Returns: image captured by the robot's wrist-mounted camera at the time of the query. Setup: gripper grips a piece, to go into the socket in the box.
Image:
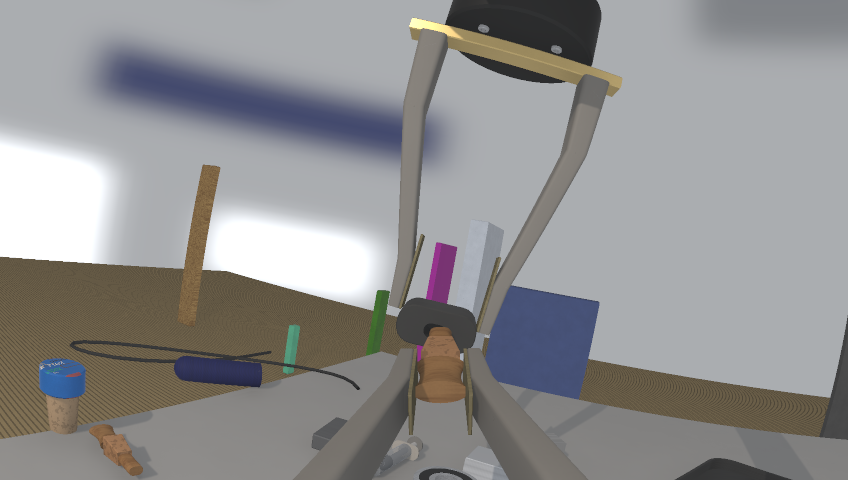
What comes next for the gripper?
Tilt the piece's tail end 4° to the left and 5° nearer to the camera, pivoting on its leading end. Twist it 13° clockwise, as seen from its tail end. Move the piece 2 mm to the left. Then guide it straight in.

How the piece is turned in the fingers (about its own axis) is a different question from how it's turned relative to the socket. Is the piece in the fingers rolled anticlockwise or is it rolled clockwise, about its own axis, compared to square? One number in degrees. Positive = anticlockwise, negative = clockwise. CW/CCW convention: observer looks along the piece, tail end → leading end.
0

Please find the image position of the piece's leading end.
(440, 333)

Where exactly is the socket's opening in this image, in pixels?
(434, 331)

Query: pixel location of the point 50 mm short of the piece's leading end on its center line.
(440, 389)

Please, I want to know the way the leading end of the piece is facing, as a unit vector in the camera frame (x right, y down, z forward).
[0.03, -0.16, 0.99]

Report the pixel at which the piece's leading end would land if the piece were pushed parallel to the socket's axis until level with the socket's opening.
(440, 331)

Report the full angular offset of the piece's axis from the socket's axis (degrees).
7°
